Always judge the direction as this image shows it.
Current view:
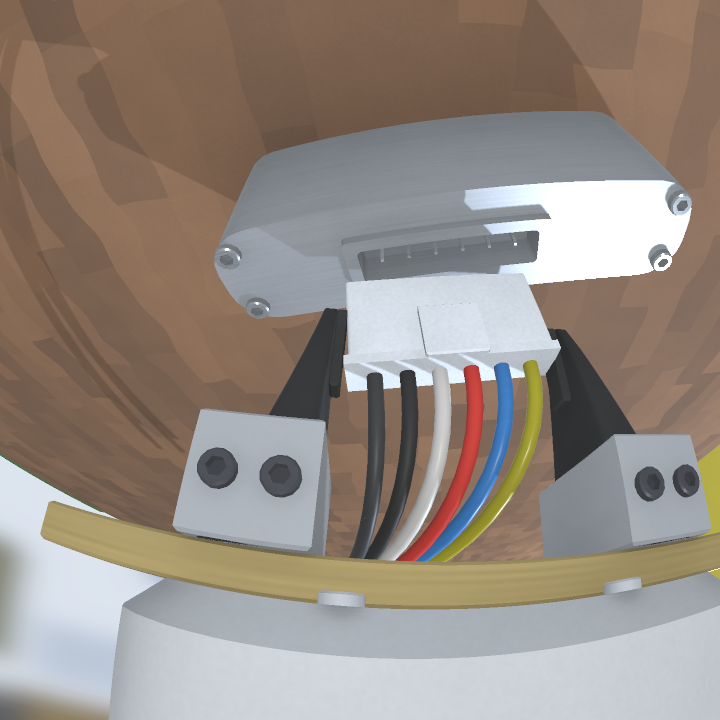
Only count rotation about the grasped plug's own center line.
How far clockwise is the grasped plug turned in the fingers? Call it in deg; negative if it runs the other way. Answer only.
-6
